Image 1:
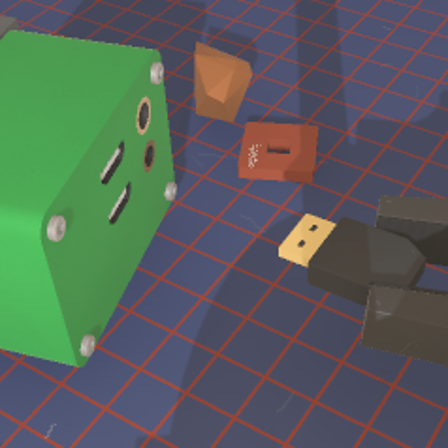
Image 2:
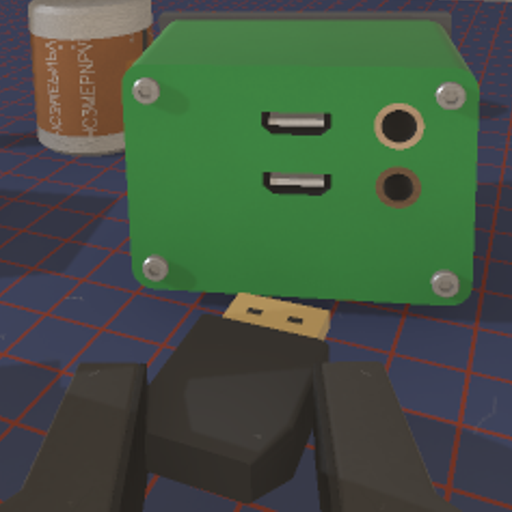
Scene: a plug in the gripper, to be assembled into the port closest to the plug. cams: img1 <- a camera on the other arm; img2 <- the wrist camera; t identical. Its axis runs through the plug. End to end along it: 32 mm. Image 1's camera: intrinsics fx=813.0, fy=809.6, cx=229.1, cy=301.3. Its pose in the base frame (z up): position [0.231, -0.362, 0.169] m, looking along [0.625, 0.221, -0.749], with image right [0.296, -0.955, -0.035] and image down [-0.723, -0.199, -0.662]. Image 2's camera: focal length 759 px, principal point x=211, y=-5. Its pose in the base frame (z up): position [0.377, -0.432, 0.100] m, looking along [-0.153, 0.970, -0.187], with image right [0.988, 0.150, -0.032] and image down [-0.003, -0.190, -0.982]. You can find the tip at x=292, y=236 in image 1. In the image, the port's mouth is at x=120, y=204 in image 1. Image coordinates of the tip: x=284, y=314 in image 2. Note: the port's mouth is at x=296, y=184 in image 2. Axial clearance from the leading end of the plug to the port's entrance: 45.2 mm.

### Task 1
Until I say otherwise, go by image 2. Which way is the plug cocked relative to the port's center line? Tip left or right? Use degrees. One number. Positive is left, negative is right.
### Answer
-15

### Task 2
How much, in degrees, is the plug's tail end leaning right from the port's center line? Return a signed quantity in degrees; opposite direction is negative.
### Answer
-15

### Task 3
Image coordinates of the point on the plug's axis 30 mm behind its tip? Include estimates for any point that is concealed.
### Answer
x=202, y=456

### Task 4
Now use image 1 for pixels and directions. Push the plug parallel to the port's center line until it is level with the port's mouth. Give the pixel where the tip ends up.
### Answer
x=120, y=204

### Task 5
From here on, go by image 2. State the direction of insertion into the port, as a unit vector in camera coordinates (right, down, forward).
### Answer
[0.15, -0.19, 0.97]

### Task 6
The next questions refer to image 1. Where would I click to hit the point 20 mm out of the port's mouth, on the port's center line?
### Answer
x=194, y=218

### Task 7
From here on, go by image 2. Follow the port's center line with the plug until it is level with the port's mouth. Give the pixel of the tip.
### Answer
x=296, y=184

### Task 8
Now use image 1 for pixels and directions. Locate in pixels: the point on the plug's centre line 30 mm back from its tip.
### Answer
x=406, y=279

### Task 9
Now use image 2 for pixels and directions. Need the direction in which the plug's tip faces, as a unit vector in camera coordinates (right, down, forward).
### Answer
[0.39, -0.16, 0.90]

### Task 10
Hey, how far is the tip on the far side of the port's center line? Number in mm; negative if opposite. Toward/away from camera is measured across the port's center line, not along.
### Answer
0.0
